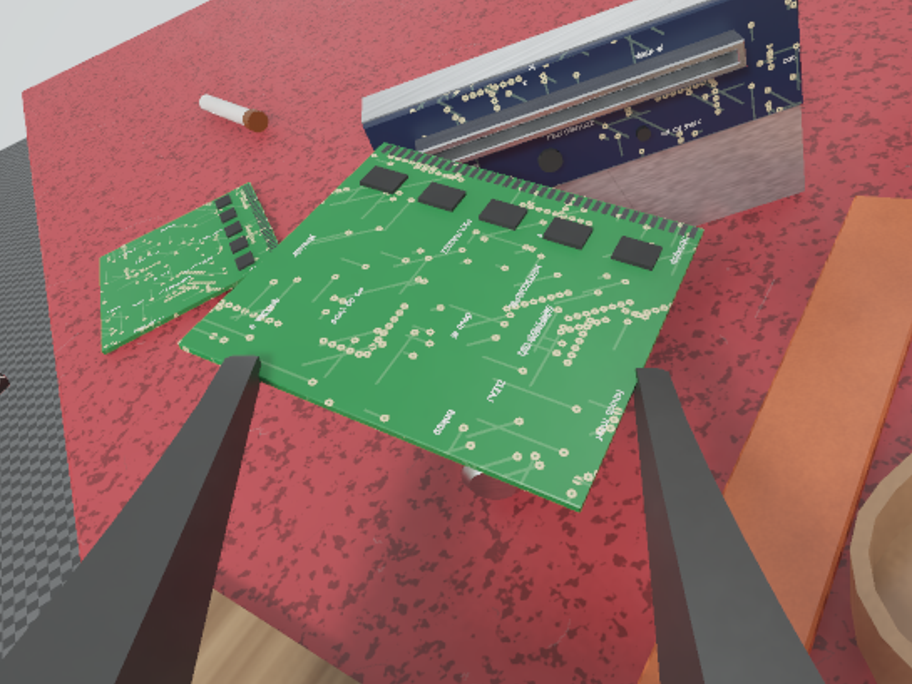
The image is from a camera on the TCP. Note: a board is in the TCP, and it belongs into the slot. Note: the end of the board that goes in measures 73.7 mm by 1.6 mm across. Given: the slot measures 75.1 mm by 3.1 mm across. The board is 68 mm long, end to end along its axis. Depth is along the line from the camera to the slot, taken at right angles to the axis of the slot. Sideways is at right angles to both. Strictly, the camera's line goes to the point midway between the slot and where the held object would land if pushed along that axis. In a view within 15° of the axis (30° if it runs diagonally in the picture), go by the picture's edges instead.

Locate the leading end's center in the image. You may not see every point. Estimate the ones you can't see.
(532, 185)
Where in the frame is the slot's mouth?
(579, 110)
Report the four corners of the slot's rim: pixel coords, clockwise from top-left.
(426, 157), (736, 50), (738, 62), (431, 168)
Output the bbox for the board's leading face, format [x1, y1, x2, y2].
[390, 143, 696, 232]
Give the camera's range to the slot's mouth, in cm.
18.4 cm
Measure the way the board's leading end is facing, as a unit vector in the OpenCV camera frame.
[0.44, -0.65, 0.63]
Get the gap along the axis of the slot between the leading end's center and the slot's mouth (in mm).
22.5 mm
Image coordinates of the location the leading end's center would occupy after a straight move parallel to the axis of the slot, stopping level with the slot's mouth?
(518, 139)
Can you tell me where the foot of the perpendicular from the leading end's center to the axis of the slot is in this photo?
(601, 154)
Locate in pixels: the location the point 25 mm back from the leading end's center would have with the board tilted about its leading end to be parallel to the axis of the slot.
(553, 249)
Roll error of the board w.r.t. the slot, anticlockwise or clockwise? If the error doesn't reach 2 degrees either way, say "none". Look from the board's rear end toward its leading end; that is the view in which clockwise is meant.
Clockwise
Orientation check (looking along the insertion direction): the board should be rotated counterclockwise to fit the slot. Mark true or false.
True
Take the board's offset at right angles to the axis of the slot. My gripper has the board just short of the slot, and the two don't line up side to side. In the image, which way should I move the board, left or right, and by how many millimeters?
Right, 15.7 mm
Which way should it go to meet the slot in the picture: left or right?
Right
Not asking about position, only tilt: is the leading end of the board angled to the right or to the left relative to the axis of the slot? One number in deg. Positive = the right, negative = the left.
32.1
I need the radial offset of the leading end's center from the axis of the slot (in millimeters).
15.7 mm
